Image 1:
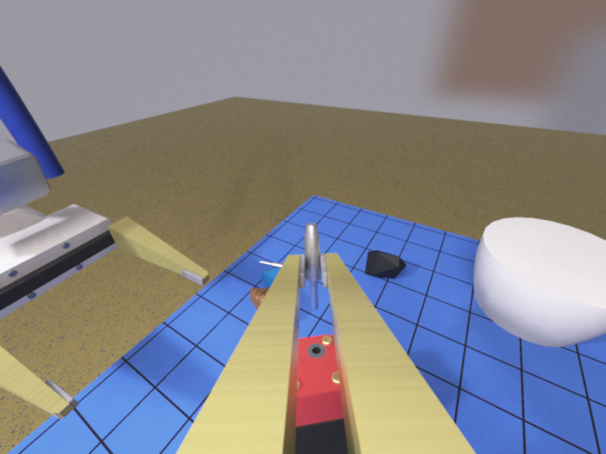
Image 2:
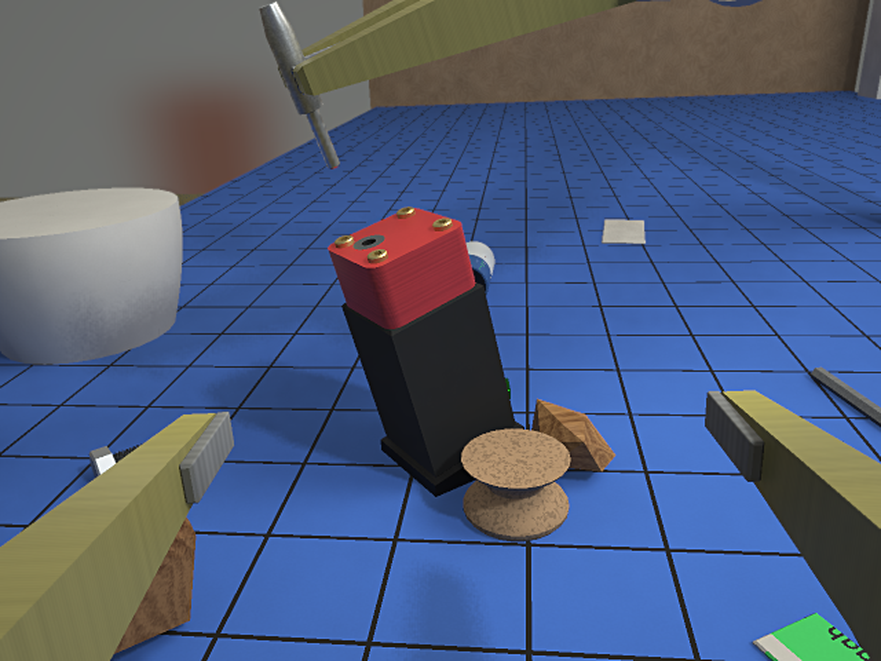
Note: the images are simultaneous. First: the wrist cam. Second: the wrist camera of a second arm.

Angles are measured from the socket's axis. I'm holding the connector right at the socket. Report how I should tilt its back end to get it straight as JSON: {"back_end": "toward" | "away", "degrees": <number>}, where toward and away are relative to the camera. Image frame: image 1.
{"back_end": "toward", "degrees": 5}

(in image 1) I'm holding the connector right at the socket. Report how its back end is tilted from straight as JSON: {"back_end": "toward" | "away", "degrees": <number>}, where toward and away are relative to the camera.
{"back_end": "away", "degrees": 5}

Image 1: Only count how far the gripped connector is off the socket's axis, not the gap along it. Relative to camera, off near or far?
Far

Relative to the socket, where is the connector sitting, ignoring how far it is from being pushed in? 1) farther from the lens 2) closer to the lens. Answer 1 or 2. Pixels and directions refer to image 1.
1
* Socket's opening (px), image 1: [316, 350]
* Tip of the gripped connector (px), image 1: [314, 308]
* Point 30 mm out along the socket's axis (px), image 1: [314, 306]
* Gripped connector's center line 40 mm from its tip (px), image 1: [311, 237]
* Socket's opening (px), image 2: [368, 242]
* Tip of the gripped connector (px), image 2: [334, 167]
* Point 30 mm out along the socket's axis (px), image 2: [340, 151]
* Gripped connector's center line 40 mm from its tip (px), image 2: [278, 30]
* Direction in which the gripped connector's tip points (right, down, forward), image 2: [0.30, 0.81, 0.50]
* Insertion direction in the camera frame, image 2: [0.23, 0.84, 0.49]
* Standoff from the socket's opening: 26 mm
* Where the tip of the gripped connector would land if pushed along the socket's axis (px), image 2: [359, 245]
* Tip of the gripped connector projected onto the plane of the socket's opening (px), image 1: [316, 345]
